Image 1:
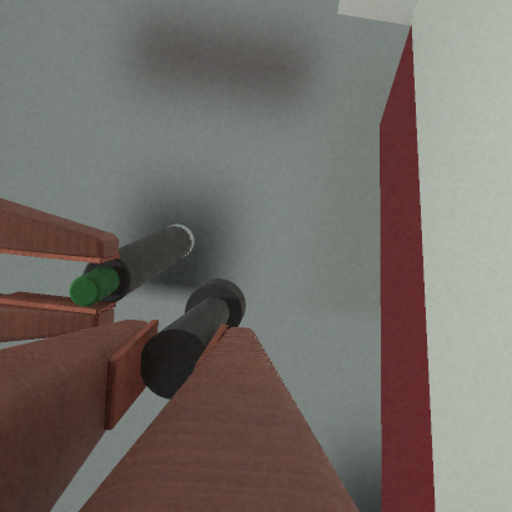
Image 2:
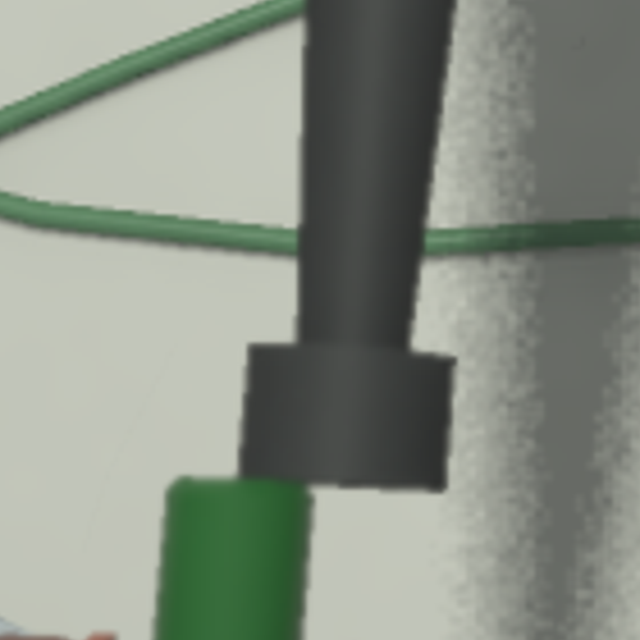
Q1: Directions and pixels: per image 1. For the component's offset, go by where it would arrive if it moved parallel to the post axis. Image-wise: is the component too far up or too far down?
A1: Too far down
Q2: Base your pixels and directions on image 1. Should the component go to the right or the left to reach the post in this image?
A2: The left
